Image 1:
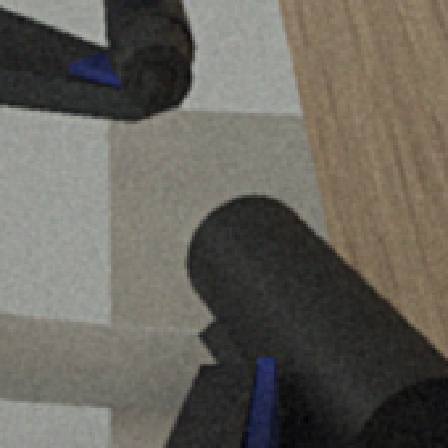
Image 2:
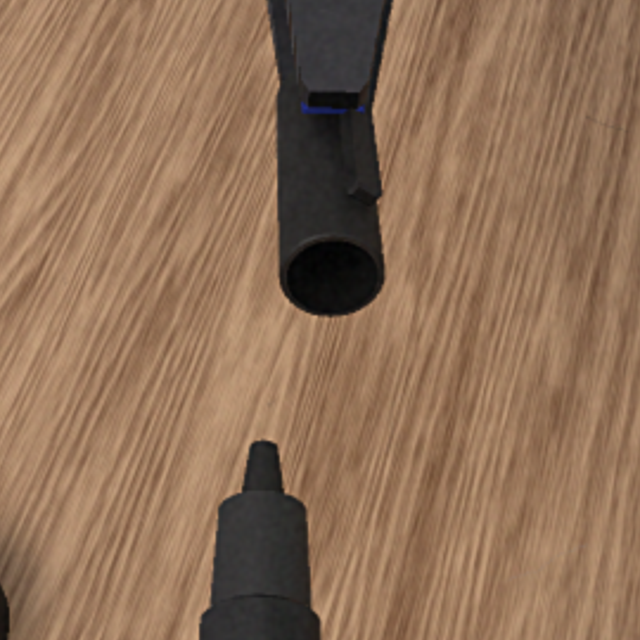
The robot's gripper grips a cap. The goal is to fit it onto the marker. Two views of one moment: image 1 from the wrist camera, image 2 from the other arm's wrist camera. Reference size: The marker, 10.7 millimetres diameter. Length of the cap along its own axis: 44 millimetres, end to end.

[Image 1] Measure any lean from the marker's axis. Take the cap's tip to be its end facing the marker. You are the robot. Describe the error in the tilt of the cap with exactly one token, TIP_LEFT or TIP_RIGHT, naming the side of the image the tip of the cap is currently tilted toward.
TIP_LEFT

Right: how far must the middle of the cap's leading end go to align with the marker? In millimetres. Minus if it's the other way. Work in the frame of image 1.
-5.5

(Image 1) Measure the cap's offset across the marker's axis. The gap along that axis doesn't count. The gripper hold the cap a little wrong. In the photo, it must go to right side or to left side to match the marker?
Left side

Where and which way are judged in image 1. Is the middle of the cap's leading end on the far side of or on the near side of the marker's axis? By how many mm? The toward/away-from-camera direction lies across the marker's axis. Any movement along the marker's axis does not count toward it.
9.3 mm to the far side

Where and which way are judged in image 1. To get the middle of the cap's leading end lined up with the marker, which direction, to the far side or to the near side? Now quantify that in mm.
9.3 mm to the near side
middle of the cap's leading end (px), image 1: [246, 253]
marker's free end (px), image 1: [160, 98]
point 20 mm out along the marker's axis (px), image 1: [171, 155]
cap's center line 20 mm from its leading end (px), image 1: [314, 330]
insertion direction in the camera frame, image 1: [-0.20, -0.29, 0.93]
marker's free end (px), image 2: [263, 447]
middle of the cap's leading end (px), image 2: [332, 277]
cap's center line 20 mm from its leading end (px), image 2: [326, 189]
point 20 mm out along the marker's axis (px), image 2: [266, 306]
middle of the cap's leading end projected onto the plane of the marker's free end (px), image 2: [335, 479]
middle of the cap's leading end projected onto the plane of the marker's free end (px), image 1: [218, 153]
